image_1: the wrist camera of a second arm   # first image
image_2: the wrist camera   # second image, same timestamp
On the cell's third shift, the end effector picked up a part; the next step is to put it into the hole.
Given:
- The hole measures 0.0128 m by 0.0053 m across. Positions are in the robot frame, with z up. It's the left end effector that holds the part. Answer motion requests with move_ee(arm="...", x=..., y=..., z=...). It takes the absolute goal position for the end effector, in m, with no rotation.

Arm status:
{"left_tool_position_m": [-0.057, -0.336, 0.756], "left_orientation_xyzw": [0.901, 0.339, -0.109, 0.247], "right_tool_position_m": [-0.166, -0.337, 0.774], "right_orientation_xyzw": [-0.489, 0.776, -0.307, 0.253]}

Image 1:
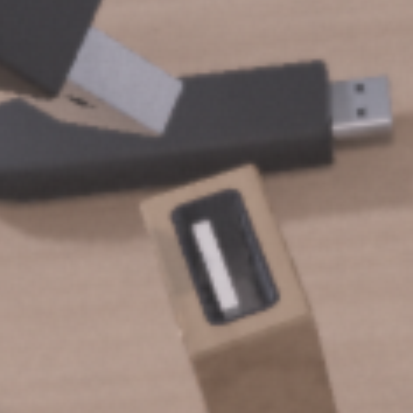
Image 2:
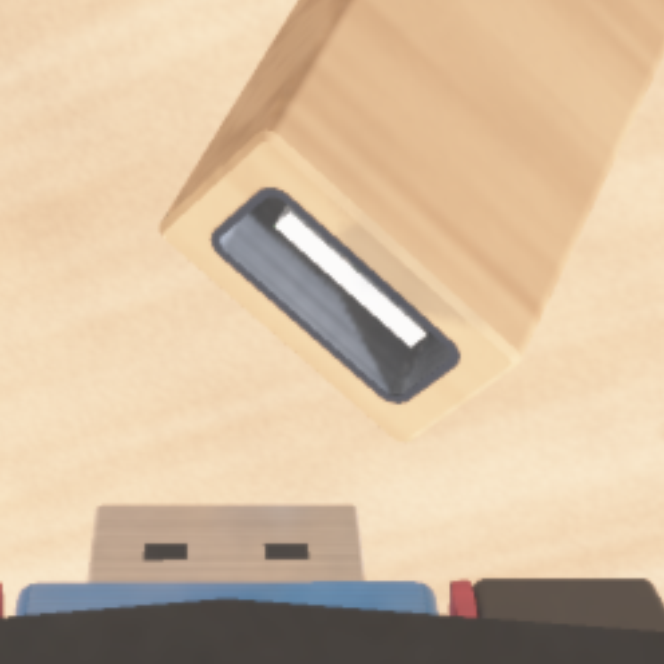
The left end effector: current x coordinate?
-0.057
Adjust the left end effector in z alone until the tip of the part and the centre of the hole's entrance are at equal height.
move_ee(arm="left", x=-0.057, y=-0.336, z=0.734)
